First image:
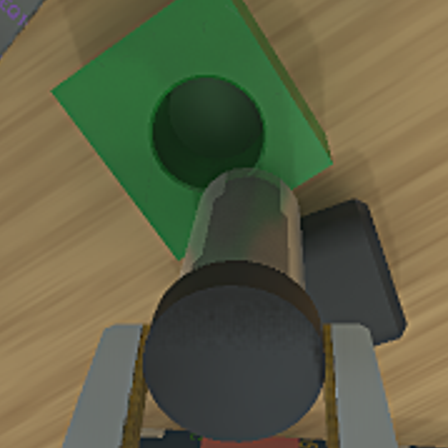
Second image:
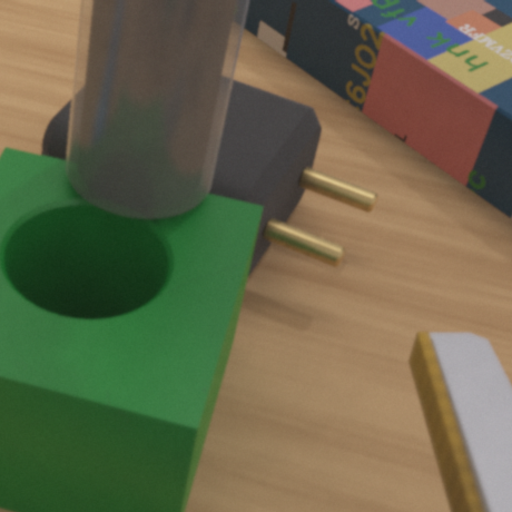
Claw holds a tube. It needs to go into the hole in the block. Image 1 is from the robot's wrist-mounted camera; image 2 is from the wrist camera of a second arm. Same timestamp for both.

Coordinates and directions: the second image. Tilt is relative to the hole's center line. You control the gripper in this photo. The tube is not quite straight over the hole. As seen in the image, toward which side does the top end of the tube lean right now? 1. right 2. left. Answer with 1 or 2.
1
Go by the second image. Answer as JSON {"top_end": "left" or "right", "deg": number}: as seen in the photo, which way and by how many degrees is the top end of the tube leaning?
{"top_end": "right", "deg": 2}
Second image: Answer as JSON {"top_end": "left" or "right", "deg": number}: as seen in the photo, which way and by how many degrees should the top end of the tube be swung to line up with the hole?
{"top_end": "left", "deg": 2}
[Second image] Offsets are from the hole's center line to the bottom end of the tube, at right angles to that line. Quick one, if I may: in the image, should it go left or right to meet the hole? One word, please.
left
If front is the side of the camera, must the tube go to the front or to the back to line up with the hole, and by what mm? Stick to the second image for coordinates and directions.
To the front, 20.9 mm.
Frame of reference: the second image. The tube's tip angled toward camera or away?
toward
